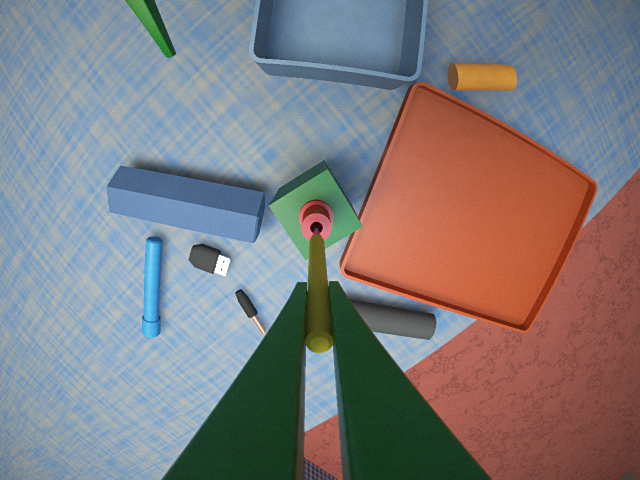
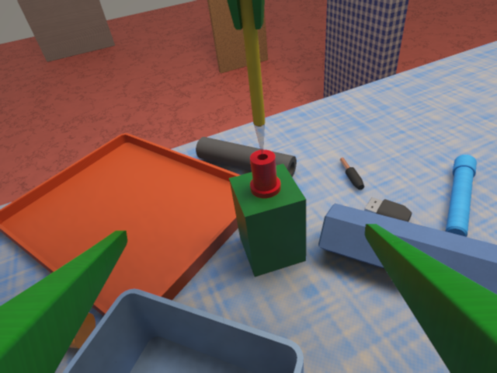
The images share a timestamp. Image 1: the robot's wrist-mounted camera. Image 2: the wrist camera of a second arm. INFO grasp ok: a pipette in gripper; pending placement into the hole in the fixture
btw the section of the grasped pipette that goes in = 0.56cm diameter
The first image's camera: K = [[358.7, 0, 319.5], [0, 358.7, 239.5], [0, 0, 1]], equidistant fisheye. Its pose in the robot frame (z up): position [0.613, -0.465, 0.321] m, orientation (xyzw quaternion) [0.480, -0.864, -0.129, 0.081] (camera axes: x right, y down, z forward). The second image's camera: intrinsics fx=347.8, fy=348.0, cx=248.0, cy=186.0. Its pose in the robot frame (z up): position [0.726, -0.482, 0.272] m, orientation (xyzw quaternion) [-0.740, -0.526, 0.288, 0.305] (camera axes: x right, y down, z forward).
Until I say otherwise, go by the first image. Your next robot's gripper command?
It's lined up and straight, so slide it straight in.
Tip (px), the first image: (316, 229)
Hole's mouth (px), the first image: (316, 227)
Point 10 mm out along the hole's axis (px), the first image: (316, 234)
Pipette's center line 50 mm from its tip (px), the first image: (317, 270)
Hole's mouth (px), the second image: (262, 156)
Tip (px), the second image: (262, 153)
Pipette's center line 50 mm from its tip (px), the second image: (253, 64)
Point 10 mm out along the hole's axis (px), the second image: (261, 141)
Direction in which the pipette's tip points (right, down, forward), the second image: [0.11, 0.75, 0.65]
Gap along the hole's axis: 2 mm
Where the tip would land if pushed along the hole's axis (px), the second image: (262, 156)
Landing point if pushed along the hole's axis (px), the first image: (316, 228)

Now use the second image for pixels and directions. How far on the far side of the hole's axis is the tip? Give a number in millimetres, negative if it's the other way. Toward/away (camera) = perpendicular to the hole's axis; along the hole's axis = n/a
0

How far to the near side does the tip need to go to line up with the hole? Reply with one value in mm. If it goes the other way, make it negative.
0
